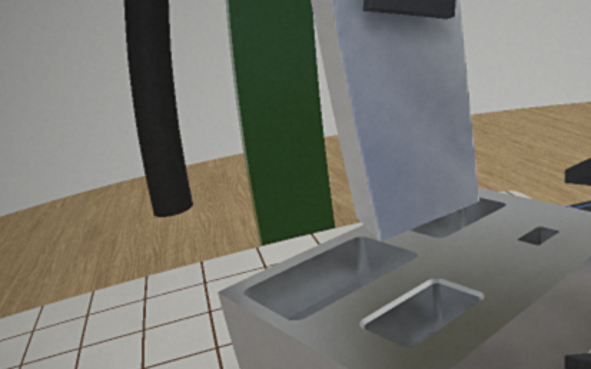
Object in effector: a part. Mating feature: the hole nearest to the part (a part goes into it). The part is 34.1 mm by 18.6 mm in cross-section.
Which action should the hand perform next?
Swing the part's tail end 5° right and 10° away from the camera, pivoting on its tip. Turn it 21° counterclockwise, as seen from its tail end. Shift the part 1.7 mm toward the camera. Then push it straight in.
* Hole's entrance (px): [423, 309]
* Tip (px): [417, 208]
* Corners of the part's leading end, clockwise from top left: [355, 216], [449, 179], [480, 201], [379, 242]
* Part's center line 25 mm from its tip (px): [405, 133]
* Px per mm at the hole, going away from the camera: 1.5
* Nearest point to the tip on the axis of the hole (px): [415, 210]
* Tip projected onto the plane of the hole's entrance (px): [425, 306]
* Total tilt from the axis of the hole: 11°
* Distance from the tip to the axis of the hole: 1.8 mm
